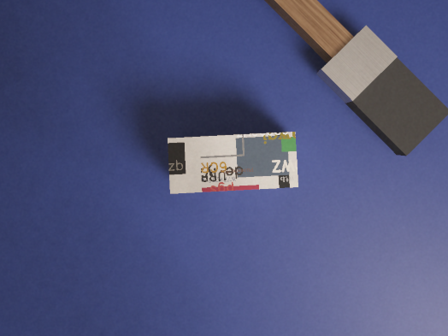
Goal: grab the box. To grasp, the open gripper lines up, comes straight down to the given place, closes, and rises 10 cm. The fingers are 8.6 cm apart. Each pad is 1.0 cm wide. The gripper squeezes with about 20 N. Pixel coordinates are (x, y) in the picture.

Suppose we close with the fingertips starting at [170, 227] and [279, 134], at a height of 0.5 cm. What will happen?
A finger hits the box on the way in.
